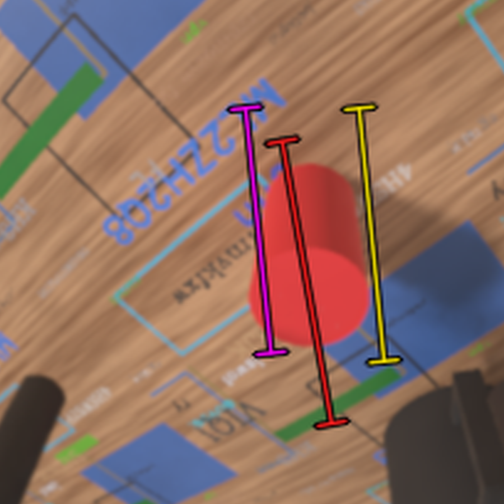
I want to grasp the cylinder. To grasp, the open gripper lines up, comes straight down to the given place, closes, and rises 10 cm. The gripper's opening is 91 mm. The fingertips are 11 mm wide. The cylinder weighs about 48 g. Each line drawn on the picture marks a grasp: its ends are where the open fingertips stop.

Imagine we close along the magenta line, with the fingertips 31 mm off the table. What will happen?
It slips out as the fingers close.
